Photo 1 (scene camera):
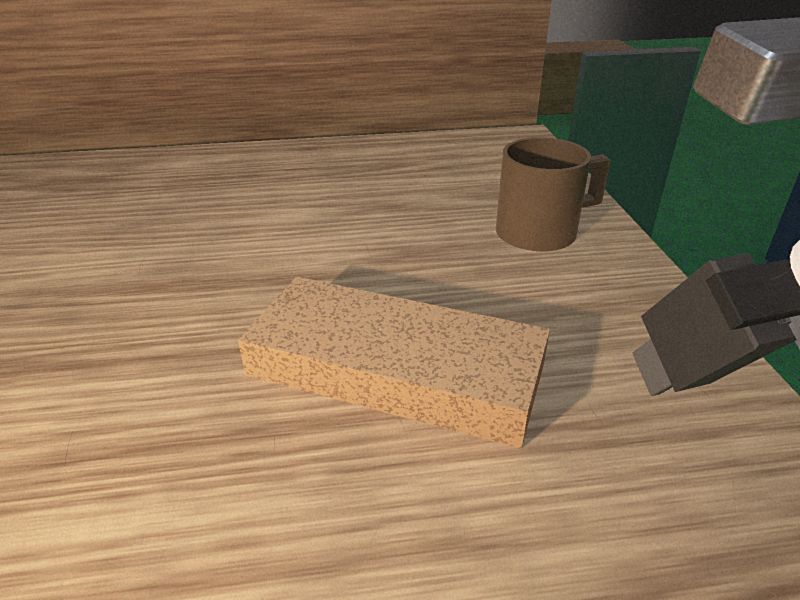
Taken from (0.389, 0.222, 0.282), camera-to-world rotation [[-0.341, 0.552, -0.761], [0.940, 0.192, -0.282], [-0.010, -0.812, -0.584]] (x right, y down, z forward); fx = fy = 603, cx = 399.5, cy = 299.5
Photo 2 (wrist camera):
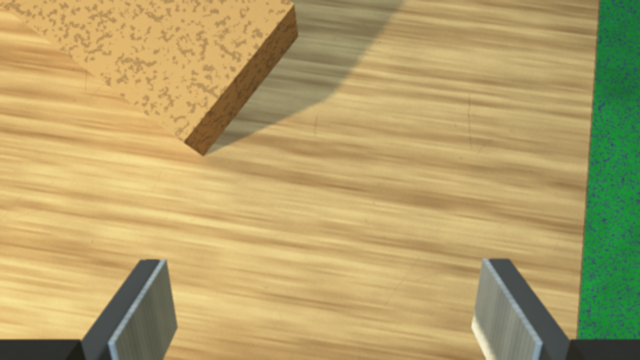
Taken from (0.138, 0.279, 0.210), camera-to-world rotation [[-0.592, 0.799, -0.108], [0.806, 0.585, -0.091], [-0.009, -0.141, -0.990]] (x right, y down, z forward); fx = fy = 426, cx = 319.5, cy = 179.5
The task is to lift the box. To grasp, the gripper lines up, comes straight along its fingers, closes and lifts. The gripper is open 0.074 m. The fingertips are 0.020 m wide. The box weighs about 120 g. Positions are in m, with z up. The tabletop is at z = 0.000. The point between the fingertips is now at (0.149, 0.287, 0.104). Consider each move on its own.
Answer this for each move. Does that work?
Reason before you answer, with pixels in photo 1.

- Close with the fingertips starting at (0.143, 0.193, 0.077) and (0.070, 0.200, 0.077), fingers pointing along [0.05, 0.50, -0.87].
Open fingertips: (513, 348) and (548, 277)
Their height above the table: 0.077 m
Way in: clear.
Between the pads: nothing. They close 0.081 m to the side of it.
Answer: No.

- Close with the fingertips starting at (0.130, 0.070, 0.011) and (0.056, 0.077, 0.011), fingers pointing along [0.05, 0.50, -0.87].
Open fingertips: (322, 372) and (373, 310)
Their height above the table: 0.011 m
Way in: a finger hits the box at (289, 340).
Answer: No.
